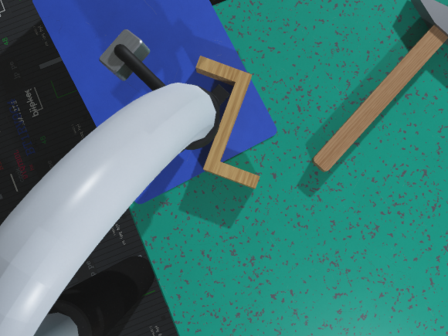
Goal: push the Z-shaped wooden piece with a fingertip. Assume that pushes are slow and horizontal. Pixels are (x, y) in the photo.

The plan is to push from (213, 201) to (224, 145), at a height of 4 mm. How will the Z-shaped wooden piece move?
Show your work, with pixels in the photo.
In the photo, it goes mostly up.
The center of mass is at (227, 123).
The push's line passes through the center of mass.
Pushing up, through the center of mass, slides it with almost no turn.
Answer: It slides along with almost no turn.
